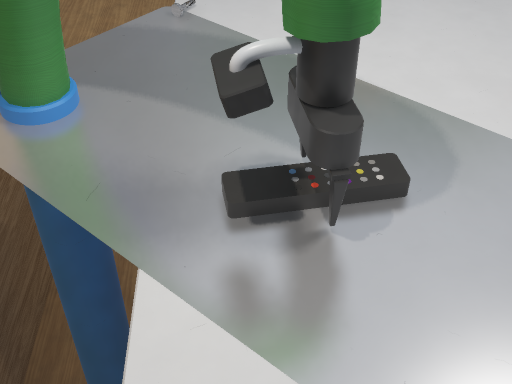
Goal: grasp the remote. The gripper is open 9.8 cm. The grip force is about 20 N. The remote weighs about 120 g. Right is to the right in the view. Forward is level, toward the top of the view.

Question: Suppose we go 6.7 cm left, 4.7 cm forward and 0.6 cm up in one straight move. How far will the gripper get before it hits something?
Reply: About 4.0 cm
